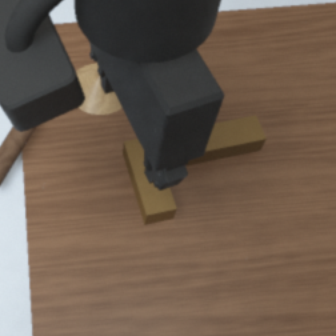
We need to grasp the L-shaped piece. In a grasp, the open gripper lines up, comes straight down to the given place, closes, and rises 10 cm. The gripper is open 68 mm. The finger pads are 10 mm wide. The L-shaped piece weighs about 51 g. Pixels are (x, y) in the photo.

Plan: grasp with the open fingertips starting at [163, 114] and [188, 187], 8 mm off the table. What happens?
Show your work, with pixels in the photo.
Way in: clear.
The fingers overlap it by 9 mm from their tips.
Width at the pads: 22 mm
Once gripped, the pads press on it head-on.
Weight: about 51 g
Center of mass: [182, 158], 9 mm horizontally from the middle of where it's gripped
The pads can hold that.
Answer: It's held firmly, and lifts cleanly.
